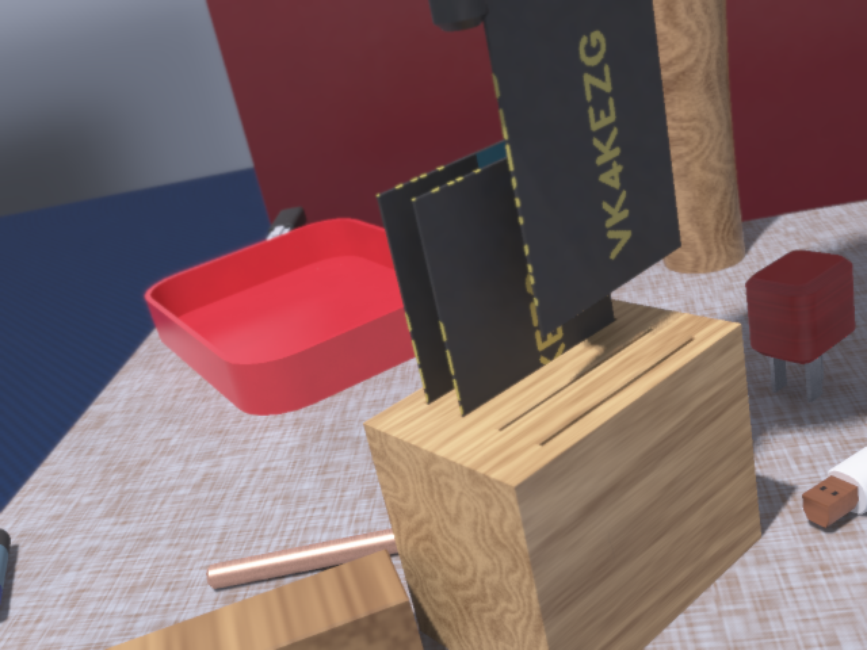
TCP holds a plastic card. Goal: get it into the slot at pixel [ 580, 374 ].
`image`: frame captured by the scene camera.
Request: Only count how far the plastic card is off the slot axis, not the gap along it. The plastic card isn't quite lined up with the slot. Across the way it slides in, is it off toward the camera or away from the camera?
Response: away
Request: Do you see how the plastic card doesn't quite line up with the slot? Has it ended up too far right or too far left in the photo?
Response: It's ended up too far right.
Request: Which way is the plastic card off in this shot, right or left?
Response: It's off to the right.
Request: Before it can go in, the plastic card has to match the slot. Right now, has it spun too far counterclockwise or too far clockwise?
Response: counterclockwise
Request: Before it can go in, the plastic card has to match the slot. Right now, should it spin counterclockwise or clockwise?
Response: clockwise
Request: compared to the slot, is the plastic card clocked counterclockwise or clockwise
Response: counterclockwise
